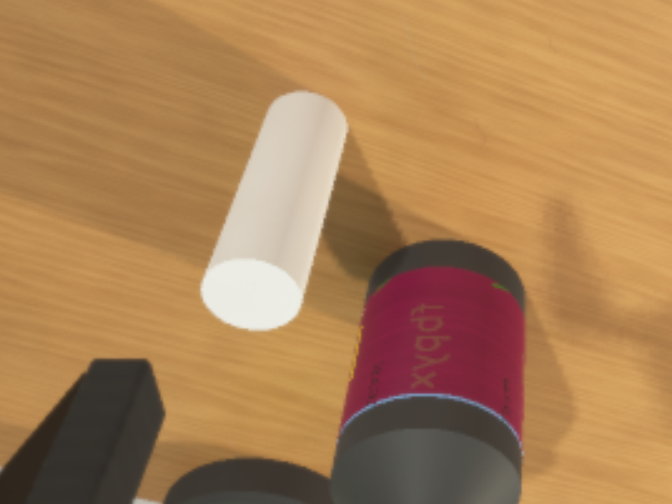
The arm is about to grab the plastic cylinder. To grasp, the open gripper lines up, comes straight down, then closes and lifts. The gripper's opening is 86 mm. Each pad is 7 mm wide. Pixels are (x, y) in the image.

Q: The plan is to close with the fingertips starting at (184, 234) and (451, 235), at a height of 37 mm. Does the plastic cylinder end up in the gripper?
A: No
